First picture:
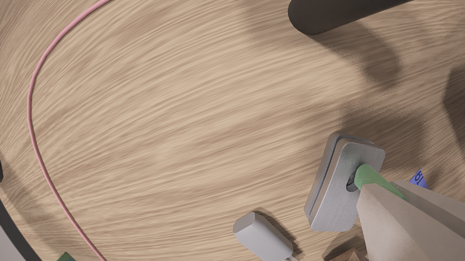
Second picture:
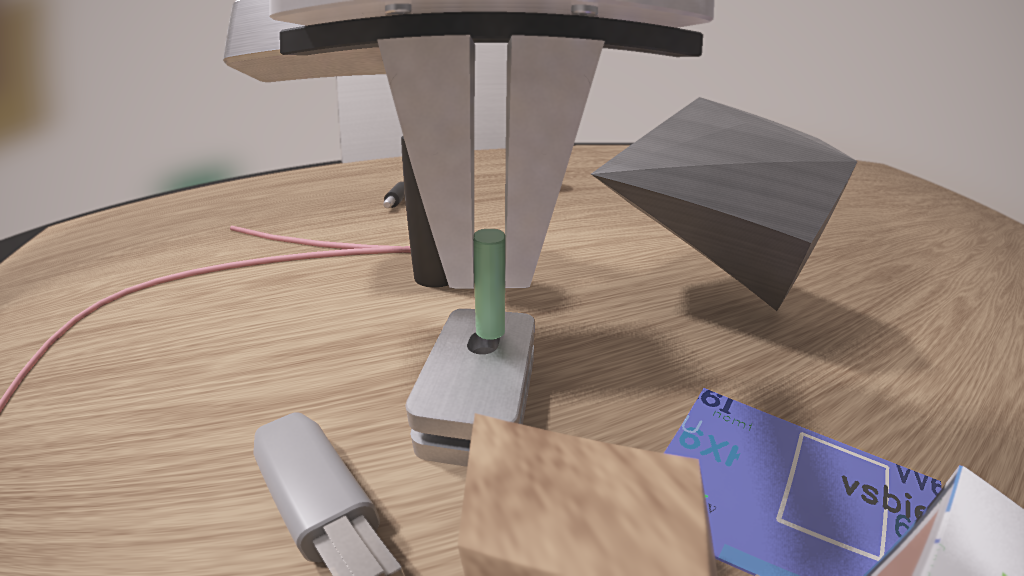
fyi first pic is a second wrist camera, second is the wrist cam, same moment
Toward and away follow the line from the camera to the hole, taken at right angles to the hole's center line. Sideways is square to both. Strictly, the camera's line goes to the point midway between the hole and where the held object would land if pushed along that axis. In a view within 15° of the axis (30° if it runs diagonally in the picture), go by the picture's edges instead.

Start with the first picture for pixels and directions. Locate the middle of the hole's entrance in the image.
(355, 181)
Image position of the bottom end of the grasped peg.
(362, 175)
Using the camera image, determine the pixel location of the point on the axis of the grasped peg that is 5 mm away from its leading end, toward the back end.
(367, 180)
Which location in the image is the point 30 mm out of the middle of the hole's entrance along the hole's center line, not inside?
(390, 221)
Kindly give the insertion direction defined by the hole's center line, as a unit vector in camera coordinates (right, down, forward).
[0.05, -0.28, 0.96]
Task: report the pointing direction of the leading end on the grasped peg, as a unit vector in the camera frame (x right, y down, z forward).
[0.05, -0.28, 0.96]
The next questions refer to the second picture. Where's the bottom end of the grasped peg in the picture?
(490, 329)
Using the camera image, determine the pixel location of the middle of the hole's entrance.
(483, 342)
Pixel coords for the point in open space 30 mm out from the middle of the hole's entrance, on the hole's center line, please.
(481, 238)
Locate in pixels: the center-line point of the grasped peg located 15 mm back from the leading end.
(489, 280)
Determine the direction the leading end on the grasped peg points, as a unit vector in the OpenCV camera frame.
[-0.02, 0.88, 0.47]
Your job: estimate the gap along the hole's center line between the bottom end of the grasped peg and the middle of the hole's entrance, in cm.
0.2
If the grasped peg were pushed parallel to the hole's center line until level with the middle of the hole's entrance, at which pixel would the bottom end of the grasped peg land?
(490, 334)
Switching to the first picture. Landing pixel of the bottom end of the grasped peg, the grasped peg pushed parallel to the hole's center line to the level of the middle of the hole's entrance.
(360, 173)
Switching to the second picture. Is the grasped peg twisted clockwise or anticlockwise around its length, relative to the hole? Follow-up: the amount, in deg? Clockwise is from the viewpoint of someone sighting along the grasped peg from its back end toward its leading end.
10° anticlockwise
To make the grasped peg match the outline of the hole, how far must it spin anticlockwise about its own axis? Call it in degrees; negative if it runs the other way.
-10
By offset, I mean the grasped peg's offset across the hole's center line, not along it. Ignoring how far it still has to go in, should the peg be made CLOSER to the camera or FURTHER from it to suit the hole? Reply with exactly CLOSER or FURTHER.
CLOSER
